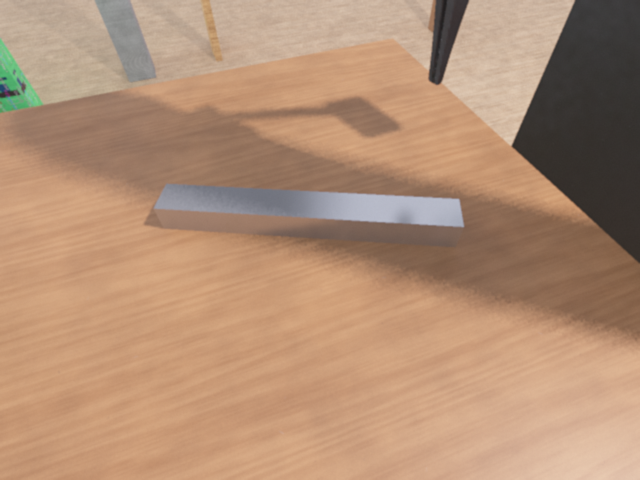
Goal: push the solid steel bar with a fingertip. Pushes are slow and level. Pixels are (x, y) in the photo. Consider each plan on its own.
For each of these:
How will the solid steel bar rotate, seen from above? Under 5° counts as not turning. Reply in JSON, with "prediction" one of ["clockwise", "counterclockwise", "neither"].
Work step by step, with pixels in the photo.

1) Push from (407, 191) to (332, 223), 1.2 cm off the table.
Center of mass: (306, 214)
Looking along the push, its line passes 1.8 cm left of the center of mass.
Pushing on the left turns it clockwise.
Answer: {"prediction": "clockwise"}

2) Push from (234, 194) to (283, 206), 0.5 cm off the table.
Center of mass: (306, 214)
Looking along the push, its line passes 0.8 cm left of the center of mass.
The fingertip meets that side 77° from head-on, so it slides along it, and the force ends up near the center of mass.
Answer: {"prediction": "neither"}

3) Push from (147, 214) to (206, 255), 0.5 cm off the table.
Center of mass: (306, 214)
Looking along the push, its line passes 6.9 cm right of the center of mass.
Pushing on the right turns it counterclockwise.
Answer: {"prediction": "counterclockwise"}

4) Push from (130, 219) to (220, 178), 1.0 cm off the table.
Center of mass: (306, 214)
Looking along the push, its line passes 7.9 cm left of the center of mass.
Pushing on the left turns it clockwise.
Answer: {"prediction": "clockwise"}

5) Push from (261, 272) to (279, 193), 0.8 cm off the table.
Center of mass: (306, 214)
Looking along the push, its line passes 2.5 cm left of the center of mass.
Pushing on the left turns it clockwise.
Answer: {"prediction": "clockwise"}
